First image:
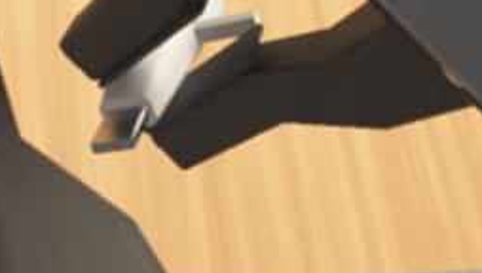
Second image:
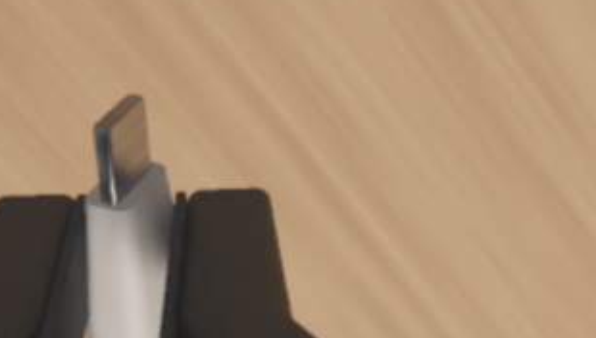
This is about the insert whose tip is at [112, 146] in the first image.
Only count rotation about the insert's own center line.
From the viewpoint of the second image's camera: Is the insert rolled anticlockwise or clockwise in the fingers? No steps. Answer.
clockwise
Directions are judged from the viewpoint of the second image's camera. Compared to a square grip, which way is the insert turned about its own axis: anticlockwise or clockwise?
clockwise
